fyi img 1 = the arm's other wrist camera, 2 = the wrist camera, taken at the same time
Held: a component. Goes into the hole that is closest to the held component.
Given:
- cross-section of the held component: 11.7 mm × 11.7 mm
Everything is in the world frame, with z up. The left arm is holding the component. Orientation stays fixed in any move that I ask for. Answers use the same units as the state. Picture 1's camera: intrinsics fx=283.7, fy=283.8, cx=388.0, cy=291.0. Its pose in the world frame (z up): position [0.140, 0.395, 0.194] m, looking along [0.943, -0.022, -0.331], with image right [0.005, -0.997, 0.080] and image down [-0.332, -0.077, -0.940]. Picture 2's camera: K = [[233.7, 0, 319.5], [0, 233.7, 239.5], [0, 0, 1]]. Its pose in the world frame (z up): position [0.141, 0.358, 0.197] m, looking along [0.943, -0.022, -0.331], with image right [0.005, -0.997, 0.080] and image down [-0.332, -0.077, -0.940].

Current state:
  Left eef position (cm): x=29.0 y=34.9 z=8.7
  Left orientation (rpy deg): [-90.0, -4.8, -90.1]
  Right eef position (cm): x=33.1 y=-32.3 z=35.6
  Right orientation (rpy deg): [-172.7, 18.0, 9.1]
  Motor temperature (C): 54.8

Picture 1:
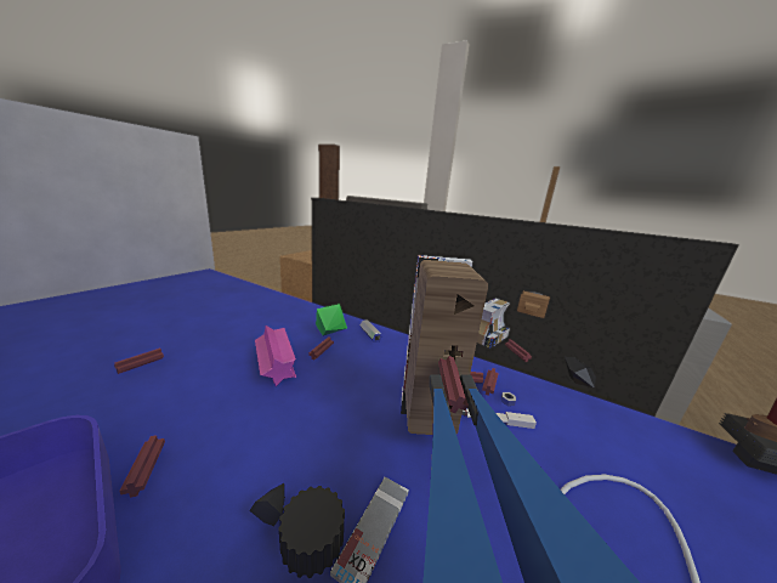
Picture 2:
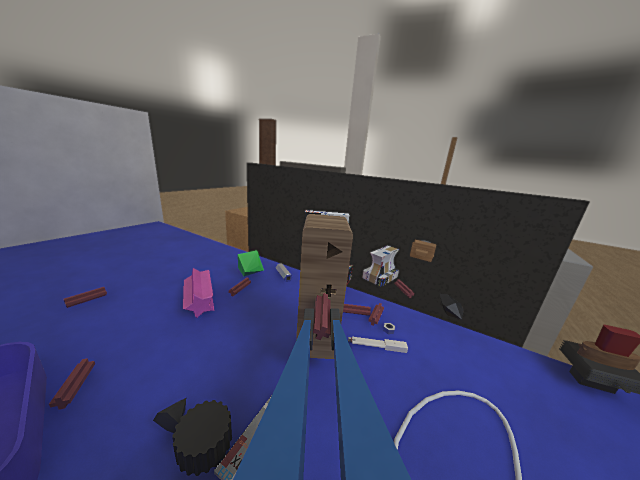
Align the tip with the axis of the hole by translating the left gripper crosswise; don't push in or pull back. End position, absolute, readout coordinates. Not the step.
x=29.0 y=34.5 z=9.3

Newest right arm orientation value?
[-172.7, 18.0, 9.1]
